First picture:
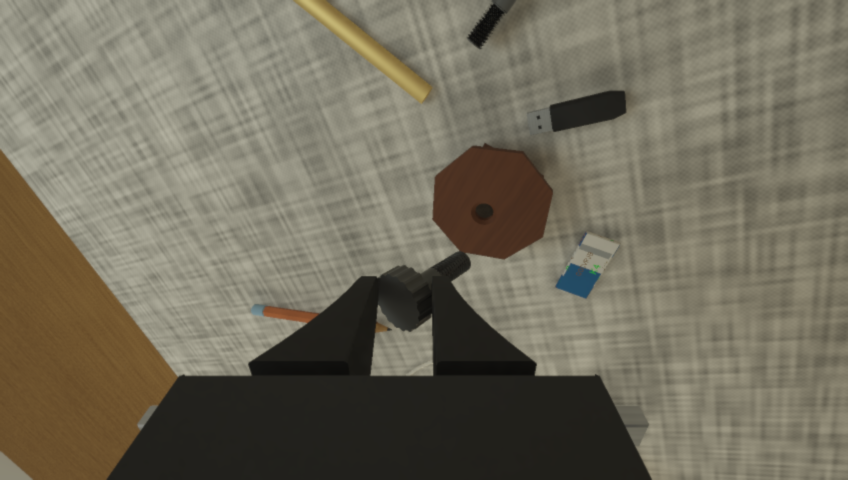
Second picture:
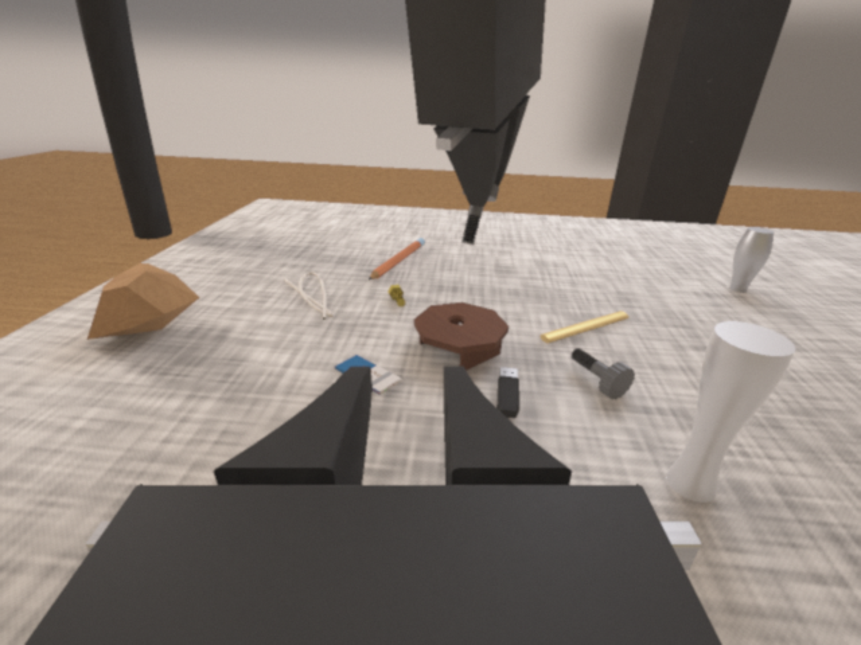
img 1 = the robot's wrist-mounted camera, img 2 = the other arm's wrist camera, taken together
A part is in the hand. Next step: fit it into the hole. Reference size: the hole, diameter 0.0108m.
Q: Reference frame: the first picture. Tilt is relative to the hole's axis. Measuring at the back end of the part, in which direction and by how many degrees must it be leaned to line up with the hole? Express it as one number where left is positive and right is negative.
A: -26°
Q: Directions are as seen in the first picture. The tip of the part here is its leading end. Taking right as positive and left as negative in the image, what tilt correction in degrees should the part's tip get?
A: -26°
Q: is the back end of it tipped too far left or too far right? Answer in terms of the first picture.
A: left
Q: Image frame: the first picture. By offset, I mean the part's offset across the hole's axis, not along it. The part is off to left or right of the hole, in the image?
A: Left
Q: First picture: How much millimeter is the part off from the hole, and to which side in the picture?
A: 2.4 mm to the left
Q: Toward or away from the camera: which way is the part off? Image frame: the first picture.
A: Toward the camera
